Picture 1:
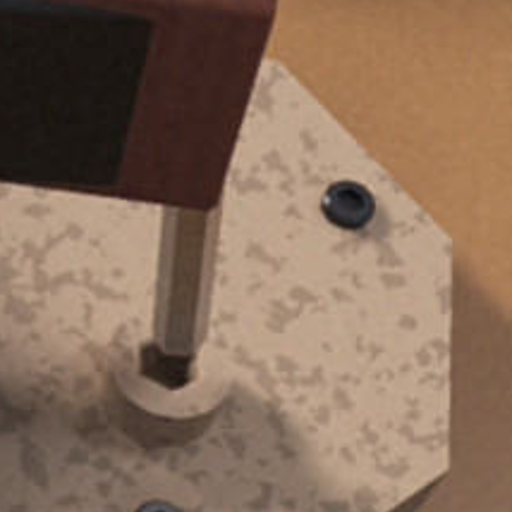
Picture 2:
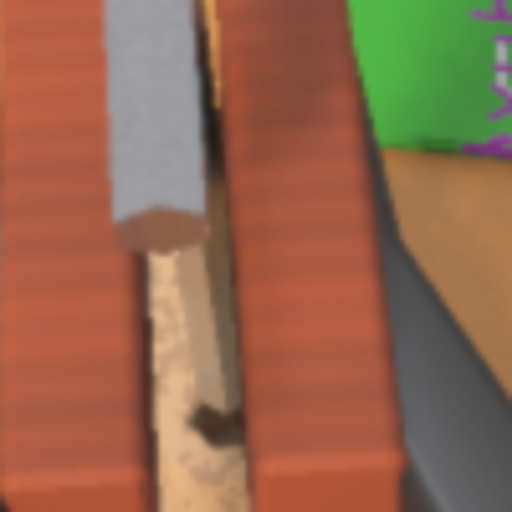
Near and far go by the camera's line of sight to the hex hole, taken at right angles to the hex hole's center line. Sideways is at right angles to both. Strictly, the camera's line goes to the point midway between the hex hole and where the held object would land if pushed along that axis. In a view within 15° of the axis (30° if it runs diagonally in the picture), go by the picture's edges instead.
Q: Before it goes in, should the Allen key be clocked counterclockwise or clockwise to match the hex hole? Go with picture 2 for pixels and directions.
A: clockwise
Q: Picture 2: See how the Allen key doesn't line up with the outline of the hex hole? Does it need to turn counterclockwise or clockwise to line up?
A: clockwise
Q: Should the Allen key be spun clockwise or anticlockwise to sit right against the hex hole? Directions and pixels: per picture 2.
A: clockwise
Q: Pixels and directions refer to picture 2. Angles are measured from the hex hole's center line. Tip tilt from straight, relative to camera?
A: 10° away from the camera.
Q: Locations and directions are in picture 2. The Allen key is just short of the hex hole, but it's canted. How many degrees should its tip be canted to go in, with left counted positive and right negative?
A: +3°
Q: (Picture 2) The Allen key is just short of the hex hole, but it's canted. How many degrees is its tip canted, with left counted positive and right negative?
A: -3°
